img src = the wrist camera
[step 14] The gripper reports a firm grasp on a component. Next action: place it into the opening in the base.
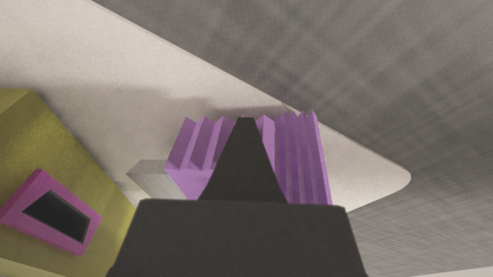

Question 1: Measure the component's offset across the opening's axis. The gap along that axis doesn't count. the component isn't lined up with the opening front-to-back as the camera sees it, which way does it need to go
forward, toward the camera
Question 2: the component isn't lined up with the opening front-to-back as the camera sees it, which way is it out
back, away from the camera
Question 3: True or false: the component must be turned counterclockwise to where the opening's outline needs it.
False
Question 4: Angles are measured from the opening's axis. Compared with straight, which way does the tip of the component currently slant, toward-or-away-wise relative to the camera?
Away from the camera
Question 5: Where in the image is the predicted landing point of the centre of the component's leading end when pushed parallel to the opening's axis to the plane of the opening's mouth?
(80, 182)
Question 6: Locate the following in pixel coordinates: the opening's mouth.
(65, 217)
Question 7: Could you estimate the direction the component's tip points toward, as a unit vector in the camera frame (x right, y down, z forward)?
[-0.99, 0.00, 0.15]
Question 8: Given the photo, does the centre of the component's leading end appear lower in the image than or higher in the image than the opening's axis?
Higher
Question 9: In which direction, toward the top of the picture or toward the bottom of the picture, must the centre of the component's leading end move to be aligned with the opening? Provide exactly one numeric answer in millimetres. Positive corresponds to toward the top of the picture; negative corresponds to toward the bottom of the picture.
-13.7
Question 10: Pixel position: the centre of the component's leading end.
(149, 184)
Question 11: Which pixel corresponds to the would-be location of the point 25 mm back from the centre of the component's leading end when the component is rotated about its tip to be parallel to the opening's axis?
(209, 186)
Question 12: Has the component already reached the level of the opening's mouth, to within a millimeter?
No
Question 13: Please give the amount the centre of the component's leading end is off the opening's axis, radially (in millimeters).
13.9
